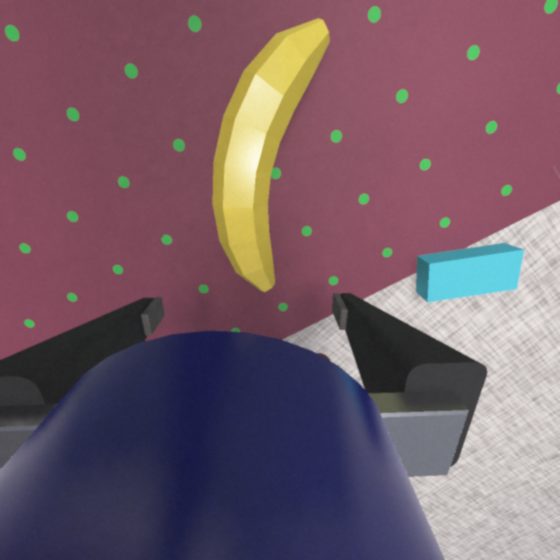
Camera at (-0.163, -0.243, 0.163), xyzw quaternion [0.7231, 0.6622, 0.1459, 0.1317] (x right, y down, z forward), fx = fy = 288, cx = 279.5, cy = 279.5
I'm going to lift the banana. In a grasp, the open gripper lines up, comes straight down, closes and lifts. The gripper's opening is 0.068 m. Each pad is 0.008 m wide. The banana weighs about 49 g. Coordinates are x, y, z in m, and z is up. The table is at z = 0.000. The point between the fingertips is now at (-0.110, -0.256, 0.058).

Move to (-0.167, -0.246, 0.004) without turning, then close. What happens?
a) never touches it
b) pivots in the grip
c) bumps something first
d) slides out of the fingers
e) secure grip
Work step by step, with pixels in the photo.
Open fingertips: (194, 151) and (329, 150)
Their height above the table: 0.004 m
Way in: clear.
The fingers overlap it by 0.020 m from their tips.
Width at the pads: 0.032 m
Once gripped, the pads press on it about 15° from head-on.
Weight: about 49 g
Center of mass: (254, 170), 0.010 m horizontally from the middle of where it's gripped
The pads can hold that.
Answer: e

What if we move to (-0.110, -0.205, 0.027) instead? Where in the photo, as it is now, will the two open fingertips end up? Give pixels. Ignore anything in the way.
(286, 267) and (419, 264)

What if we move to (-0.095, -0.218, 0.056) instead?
(263, 326) and (418, 322)

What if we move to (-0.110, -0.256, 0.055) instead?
(166, 302) and (330, 298)
